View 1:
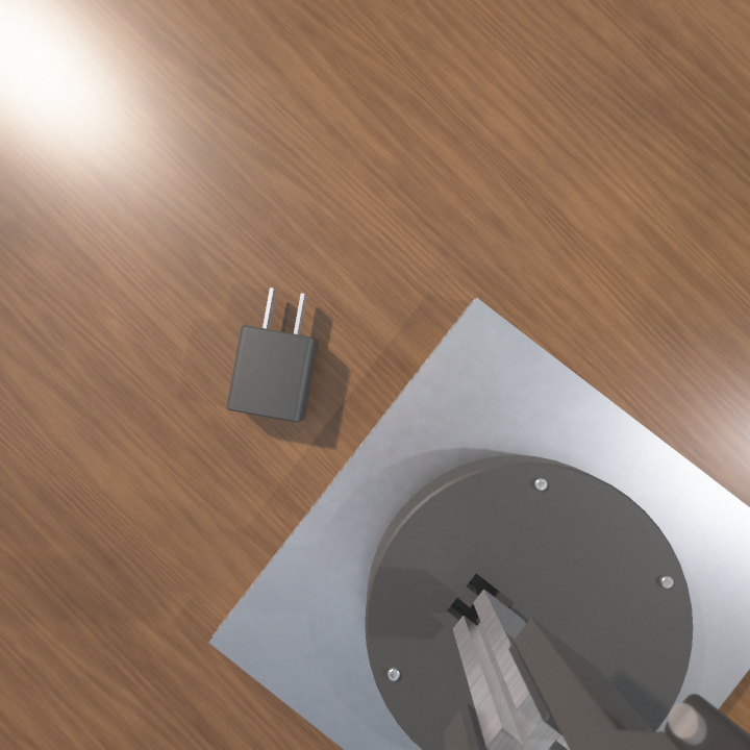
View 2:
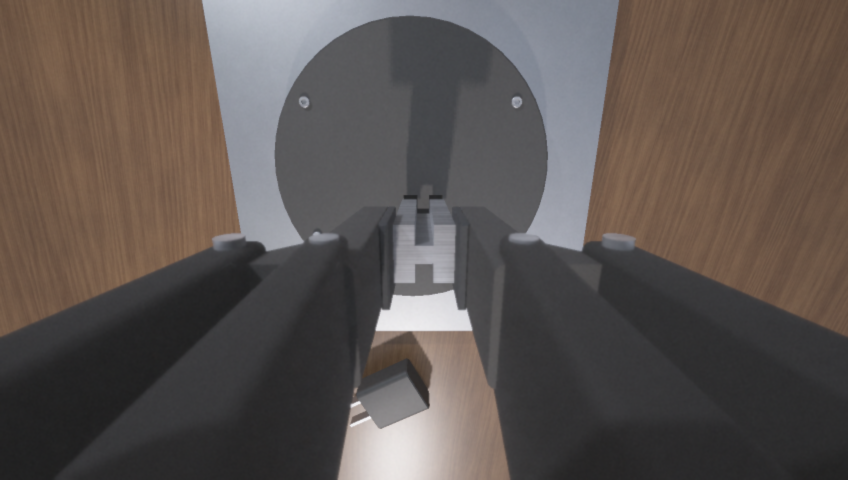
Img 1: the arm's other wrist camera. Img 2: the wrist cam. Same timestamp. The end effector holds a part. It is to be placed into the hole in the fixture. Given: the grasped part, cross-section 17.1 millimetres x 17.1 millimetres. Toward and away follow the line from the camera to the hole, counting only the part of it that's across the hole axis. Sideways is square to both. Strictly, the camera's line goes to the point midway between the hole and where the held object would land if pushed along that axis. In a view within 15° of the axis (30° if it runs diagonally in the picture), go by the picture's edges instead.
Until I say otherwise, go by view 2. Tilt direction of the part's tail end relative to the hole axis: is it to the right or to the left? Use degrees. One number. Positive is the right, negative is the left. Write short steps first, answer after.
Tip at (423, 219)
30 mm back along its center line: (423, 239)
If it were straight, that would be at (423, 239)
The difference has a component of 0.6 px to the right
At about 3.07 px/mm, that's 0.6 / 3.07 = 0.2 mm
Its tail end leans asin(0.2 / 30) = 0° that way
Answer: 0
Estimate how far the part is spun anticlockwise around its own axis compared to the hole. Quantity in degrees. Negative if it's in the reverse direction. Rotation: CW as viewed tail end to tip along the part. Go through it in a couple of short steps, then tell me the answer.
Across its tip, its midline runs from (402, 219) to (443, 219)
Matched to the hole, that would run from (402, 219) to (443, 219)
So it's rolled about 0°
Answer: 0
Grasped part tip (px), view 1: (488, 624)
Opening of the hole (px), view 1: (480, 606)
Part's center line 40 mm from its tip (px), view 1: (531, 722)
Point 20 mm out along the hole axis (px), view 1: (495, 641)
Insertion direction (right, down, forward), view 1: [0.01, 0.01, 1.00]
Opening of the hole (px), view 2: (423, 214)
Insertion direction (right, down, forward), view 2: [0.00, -0.28, 0.96]
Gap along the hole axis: 11.2 mm
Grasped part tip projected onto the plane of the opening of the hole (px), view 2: (423, 214)
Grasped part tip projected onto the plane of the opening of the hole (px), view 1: (480, 606)
